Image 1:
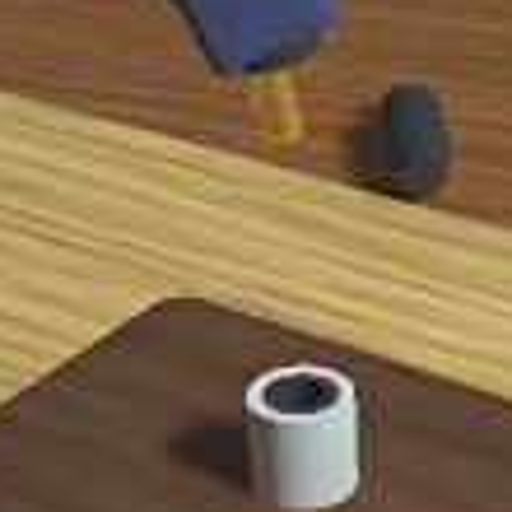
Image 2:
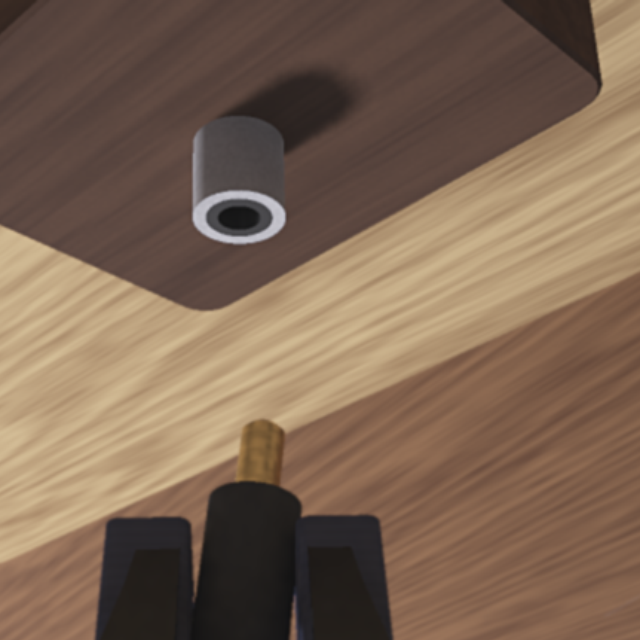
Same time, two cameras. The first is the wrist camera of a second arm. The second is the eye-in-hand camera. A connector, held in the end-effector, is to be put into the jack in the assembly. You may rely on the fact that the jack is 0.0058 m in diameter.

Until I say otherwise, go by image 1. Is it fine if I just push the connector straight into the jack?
No. Tilt the connector's back end 6.6 deg to the right and 7.2 deg away from the viewer, pivoting on its tip. Move the connector 3 mm toward the viewer. Then guide it straight in.
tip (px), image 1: [284, 134]
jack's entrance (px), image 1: [300, 394]
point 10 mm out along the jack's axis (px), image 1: [296, 318]
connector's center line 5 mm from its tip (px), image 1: [276, 94]
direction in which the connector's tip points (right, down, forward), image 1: [0.10, 0.72, 0.69]
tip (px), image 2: [264, 427]
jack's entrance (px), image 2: [239, 217]
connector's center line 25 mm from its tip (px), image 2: [243, 611]
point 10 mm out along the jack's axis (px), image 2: [239, 282]
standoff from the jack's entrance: 31 mm
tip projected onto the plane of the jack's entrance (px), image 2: [261, 217]
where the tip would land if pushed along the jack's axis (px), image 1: [297, 381]
